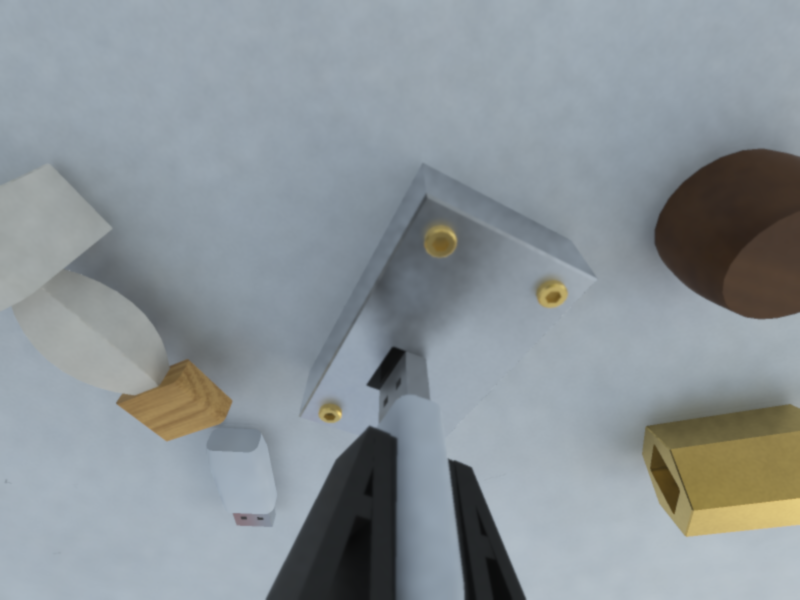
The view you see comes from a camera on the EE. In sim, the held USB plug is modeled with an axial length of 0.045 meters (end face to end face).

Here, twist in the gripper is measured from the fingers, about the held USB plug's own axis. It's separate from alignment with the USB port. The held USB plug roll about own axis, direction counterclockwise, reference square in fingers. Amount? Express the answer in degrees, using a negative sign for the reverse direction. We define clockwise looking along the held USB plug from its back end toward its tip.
7

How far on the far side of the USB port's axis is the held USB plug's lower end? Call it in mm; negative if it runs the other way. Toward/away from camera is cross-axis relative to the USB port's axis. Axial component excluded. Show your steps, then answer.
Tip at (402, 374), USB port at (389, 370)
Gap along the axis ≈ 0.4 mm
Pushed straight in, it lands at (402, 373)
Its miss has a component of 2.7 px farther from the camera
Scale that way ≈ 3.56 px/mm
Offset = 2.7 / 3.56 = 0.8 mm
Answer: 0.8

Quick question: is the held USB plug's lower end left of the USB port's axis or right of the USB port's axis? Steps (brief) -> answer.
Tip at (402, 374), USB port at (389, 370)
Gap along the axis ≈ 0.4 mm
Pushed straight in, it lands at (402, 373)
Its miss has a component of 12.8 px right
Scale that way ≈ 5.07 px/mm
Offset = 12.8 / 5.07 = 2.5 mm
Answer: Right

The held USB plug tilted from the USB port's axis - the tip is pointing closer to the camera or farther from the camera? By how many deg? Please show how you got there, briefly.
If it were straight, the held USB plug would be seen about 46° from end-on
It's seen about 45° from end-on
Its back end leans 46 - 45 = 1° closer to the camera, so its tip points farther from the camera
Answer: Farther, 1 degree

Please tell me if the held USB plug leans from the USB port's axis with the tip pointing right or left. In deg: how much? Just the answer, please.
Left, 1 degree

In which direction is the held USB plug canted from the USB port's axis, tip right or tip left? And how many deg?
Left, 1 degree

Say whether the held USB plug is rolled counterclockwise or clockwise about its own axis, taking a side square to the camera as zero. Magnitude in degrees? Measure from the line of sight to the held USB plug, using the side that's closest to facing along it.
Clockwise, 28 degrees
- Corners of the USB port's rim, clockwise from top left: (392, 345), (415, 354), (386, 392), (365, 385)
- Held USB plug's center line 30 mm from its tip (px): (406, 529)
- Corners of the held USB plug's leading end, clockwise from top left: (406, 350), (426, 358), (398, 397), (378, 390)
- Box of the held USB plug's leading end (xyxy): [378, 350, 426, 397]
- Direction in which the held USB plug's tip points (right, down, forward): [-0.01, -0.57, 0.82]
